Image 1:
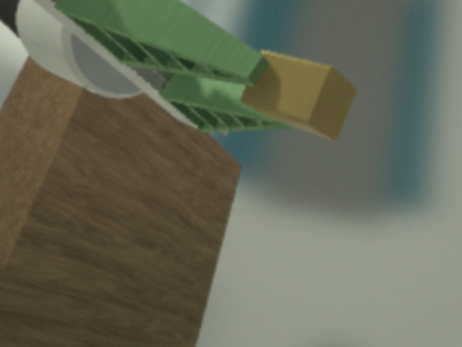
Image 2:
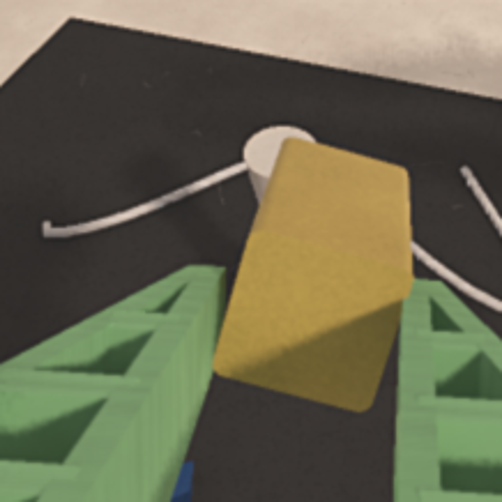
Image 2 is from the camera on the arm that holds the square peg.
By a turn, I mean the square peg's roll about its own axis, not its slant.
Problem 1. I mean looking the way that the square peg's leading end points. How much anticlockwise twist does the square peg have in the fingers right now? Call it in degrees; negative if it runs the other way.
-14

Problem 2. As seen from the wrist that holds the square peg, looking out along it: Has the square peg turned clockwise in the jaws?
yes

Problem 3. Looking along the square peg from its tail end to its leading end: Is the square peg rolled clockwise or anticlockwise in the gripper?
clockwise
